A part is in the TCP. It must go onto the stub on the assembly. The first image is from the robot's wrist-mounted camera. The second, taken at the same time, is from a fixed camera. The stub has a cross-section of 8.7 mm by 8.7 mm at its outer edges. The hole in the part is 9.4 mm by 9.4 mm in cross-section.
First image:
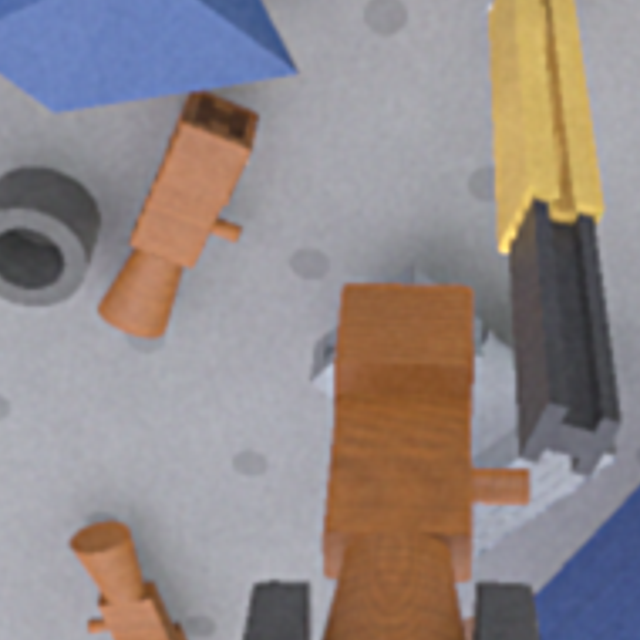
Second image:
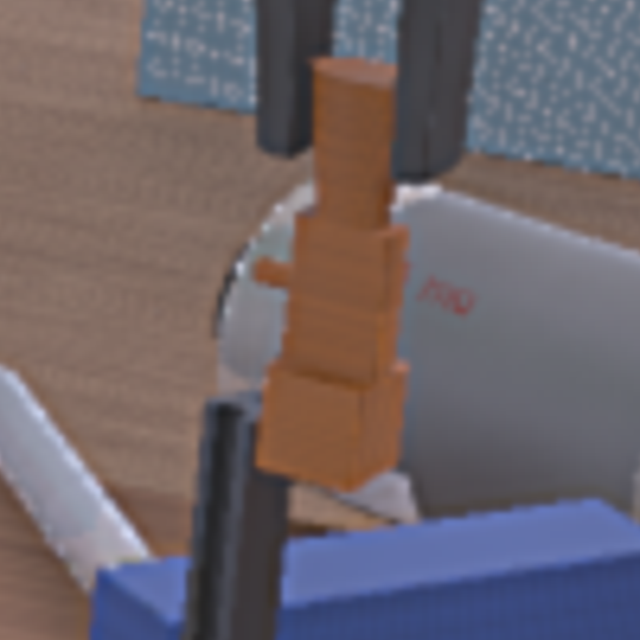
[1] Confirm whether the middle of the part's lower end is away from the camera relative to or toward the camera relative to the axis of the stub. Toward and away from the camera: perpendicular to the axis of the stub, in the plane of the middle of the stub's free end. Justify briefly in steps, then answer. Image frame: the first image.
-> The first image: leading end at (406, 334), stub at (570, 441)
The second image: leading end at (326, 466), stub at (252, 404)
Let g be the gap along the axis, d the offset away from the first image's camera, and s the offset to the right in the first image
s ≈ -17.2 mm
In the first image it looks -12.5 mm out along the axis: 0.67 g + 0.74 d + 0.06 s = -12.5
In the second image it looks -6.5 mm out along the axis: 0.94 g + 0.32 d + 0.13 s = -6.5
Solving: g = 1.1 mm, d = -16.5 mm
So: Toward

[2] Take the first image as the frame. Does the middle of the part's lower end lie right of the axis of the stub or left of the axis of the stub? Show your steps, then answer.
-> Leading end at (406, 334), stub at (570, 441)
Gap along the axis ≈ 1.2 mm
Pushed straight on, it lands at (406, 327)
Its miss has a component of 159.5 px left
Scale that way ≈ 9.27 px/mm
Offset = 159.5 / 9.27 = 17.2 mm
So: Left

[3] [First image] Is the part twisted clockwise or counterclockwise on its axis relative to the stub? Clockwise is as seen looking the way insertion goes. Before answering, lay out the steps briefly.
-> Across its leading end, its midline runs from (342, 332) to (470, 336)
Matched to the stub, that would run from (345, 316) to (466, 352)
So it's rolled about 18° counterclockwise
So: Counterclockwise
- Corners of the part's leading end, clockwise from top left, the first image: (341, 280), (473, 284), (468, 385), (342, 382)
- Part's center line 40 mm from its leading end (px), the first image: (394, 627)
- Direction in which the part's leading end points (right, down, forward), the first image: [0.00, -0.62, 0.79]
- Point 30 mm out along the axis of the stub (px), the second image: (274, 182)
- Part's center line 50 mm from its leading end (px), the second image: (367, 77)
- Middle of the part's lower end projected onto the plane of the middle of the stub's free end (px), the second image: (325, 475)
